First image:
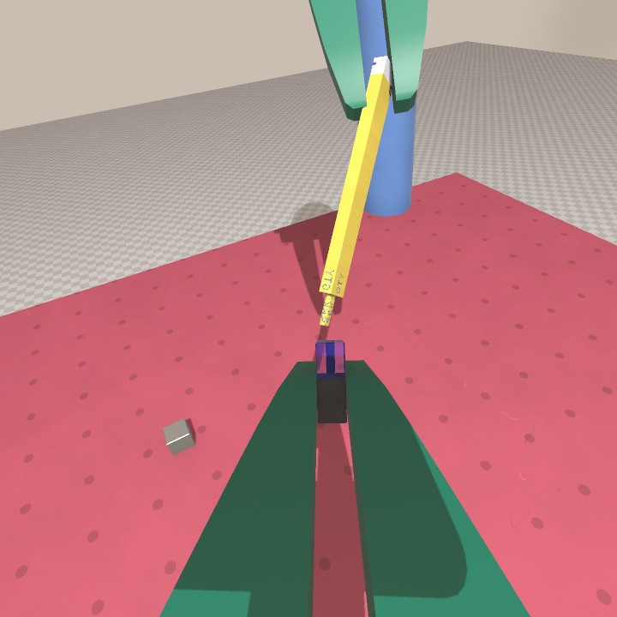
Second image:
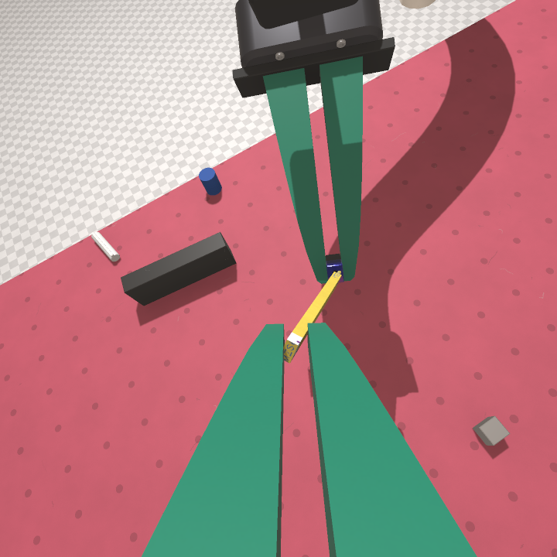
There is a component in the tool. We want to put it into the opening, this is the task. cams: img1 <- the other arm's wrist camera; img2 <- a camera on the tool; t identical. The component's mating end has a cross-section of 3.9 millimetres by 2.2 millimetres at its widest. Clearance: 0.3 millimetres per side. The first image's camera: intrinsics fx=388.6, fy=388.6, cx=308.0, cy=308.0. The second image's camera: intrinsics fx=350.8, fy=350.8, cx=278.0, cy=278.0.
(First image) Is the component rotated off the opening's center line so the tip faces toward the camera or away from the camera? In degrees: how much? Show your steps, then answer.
If it were straight, the component would be seen about 89° from end-on
It's seen about 88° from end-on
Its back end leans 89 - 88 = 1° toward the camera, so its tip points away from the camera
Answer: away, 1°

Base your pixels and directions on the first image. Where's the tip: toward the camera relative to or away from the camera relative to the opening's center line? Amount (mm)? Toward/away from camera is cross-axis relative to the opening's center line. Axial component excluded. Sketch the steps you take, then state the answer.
The first image: tip at (323, 325), opening at (329, 341)
The second image: tip at (338, 274), opening at (335, 274)
Let g be the gap along the axis, d the offset away from the first image's camera, and s the offset to the right in the first image
s ≈ -1.7 mm
In the first image it looks 4.9 mm out along the axis: 1.0 g + 0.06 d = 4.9
In the second image it looks 0.1 mm out along the axis: 0.31 g + 0.95 d - 0.05 s = 0.1
Solving: g = 5.0 mm, d = -1.6 mm
Answer: toward, 1.6 mm
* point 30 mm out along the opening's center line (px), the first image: (327, 244)
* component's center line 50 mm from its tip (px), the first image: (361, 166)
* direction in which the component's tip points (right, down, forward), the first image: [-0.23, 0.97, 0.00]
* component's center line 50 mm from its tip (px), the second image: (313, 312)
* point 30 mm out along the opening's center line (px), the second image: (338, 294)
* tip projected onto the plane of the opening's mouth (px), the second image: (338, 271)
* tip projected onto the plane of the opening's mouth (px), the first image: (324, 341)
